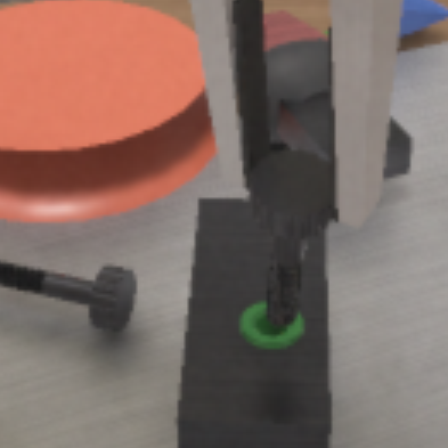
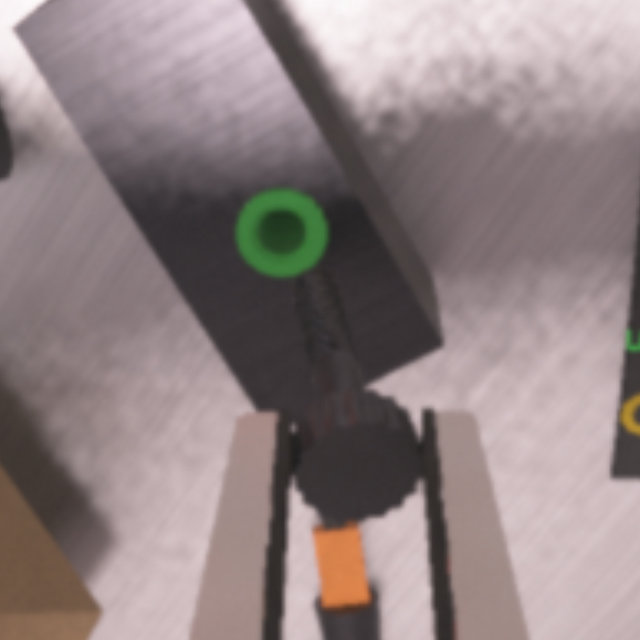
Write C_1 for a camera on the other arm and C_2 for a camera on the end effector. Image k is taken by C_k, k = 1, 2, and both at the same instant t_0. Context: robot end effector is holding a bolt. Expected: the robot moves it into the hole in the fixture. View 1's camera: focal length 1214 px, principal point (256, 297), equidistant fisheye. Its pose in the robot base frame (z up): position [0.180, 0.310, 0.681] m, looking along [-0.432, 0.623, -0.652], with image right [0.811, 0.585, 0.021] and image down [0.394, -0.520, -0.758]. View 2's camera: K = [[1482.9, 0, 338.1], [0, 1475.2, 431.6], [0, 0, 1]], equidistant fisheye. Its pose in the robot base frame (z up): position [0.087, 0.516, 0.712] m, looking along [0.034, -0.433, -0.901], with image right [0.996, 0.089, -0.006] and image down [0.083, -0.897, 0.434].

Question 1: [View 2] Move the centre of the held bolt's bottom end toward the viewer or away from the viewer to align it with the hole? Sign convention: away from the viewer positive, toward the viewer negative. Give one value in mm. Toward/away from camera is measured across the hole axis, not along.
-4.1

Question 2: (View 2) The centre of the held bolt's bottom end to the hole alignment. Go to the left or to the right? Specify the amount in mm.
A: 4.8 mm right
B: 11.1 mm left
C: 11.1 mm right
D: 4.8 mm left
D

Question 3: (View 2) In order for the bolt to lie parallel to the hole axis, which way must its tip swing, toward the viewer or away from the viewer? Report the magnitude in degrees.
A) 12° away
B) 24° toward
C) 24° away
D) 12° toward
A

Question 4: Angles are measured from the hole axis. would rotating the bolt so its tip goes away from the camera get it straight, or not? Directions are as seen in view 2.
yes

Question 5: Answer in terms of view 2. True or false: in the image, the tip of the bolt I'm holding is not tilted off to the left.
False

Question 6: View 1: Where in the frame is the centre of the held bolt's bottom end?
(281, 314)

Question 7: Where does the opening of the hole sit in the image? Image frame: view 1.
(271, 321)

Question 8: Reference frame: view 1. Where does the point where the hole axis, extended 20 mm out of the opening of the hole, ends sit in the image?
(275, 239)

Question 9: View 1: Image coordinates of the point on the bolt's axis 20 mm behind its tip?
(287, 250)

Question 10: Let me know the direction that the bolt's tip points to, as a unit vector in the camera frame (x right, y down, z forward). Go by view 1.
[-0.04, 0.56, 0.83]

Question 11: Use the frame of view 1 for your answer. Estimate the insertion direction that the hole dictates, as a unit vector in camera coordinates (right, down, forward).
[-0.02, 0.76, 0.65]

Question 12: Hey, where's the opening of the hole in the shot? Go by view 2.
(281, 234)

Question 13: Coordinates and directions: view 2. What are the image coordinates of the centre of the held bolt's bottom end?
(314, 285)

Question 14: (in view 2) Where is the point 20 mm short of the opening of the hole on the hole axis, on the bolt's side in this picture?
(274, 285)

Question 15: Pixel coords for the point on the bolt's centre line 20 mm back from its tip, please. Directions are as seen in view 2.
(336, 375)

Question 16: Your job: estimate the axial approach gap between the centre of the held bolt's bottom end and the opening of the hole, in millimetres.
7.3

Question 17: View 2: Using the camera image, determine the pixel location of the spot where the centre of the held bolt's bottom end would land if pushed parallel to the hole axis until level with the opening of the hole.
(315, 266)

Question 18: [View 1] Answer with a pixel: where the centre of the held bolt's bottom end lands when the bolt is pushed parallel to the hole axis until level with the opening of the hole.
(280, 343)

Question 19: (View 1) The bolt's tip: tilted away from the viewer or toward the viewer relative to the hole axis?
away
